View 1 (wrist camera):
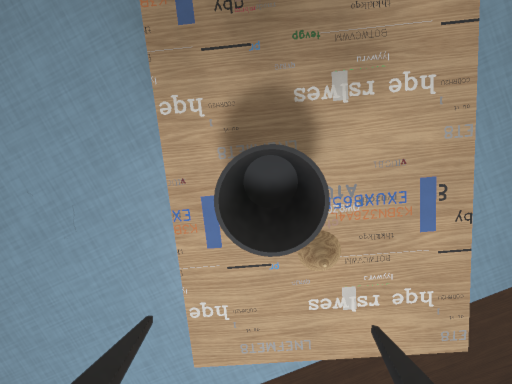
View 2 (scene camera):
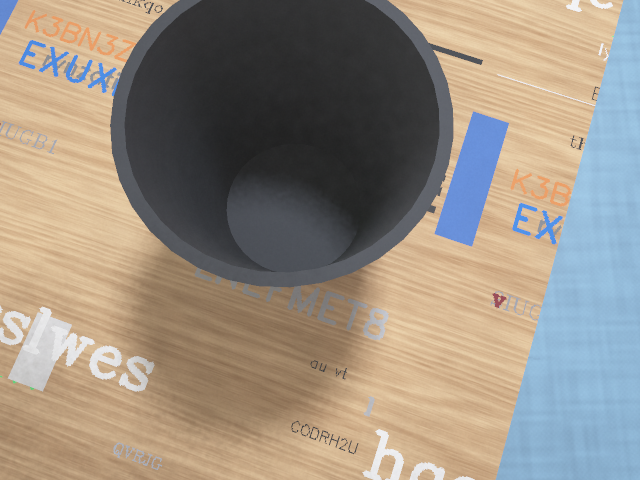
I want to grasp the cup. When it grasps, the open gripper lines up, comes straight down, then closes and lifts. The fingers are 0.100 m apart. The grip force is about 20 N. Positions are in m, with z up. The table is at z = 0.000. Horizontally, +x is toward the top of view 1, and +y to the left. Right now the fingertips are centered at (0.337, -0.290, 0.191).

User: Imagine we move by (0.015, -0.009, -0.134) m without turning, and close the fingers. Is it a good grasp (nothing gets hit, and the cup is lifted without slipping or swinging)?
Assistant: Yes

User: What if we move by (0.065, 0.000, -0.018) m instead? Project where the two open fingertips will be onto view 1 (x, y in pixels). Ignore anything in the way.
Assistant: (157, 173) and (369, 180)

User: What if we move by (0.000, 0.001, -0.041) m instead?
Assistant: (174, 279) and (348, 287)

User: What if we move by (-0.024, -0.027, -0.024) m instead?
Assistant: (219, 334) and (406, 343)
